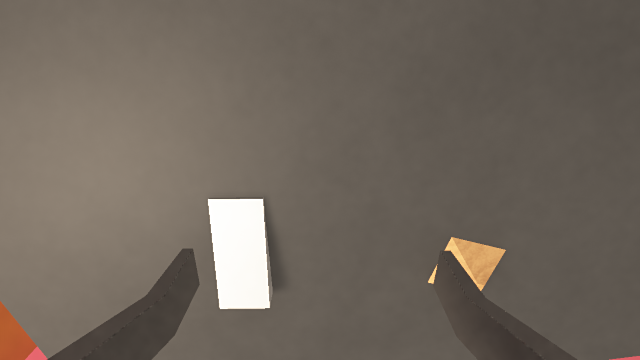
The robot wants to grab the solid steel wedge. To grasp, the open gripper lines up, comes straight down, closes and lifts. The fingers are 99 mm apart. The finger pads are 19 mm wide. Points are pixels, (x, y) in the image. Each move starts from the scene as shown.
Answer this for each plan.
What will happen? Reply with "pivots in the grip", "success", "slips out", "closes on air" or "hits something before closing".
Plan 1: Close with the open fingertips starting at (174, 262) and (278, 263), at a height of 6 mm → success
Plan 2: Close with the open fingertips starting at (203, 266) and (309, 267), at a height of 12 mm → success
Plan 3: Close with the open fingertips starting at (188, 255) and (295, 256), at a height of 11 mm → success
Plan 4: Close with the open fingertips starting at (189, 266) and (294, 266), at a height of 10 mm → success
